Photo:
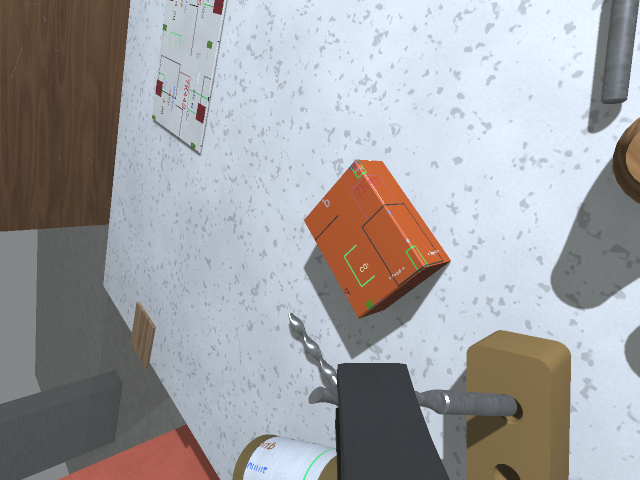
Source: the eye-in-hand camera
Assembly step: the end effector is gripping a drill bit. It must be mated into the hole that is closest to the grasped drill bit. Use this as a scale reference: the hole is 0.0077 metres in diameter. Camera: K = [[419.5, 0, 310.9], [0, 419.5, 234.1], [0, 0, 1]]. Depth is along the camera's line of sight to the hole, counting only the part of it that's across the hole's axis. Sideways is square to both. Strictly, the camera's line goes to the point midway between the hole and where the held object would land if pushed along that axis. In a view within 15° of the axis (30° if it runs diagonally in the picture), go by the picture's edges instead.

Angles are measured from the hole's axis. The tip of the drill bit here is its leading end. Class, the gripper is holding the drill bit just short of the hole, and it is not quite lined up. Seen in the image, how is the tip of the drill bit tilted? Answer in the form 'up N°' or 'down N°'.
down 20°
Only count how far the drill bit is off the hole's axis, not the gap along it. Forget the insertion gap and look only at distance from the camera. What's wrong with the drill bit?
Too close to the camera.
